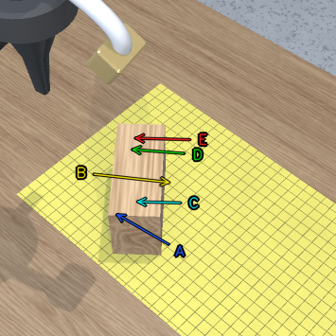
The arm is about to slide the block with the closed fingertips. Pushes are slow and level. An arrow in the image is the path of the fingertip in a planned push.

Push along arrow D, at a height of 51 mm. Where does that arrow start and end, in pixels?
From [184, 153] to [132, 149]

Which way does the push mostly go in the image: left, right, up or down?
left

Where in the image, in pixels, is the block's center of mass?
[139, 188]

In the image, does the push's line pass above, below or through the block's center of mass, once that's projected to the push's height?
Above it

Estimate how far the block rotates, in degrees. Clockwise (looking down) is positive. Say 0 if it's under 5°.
-32
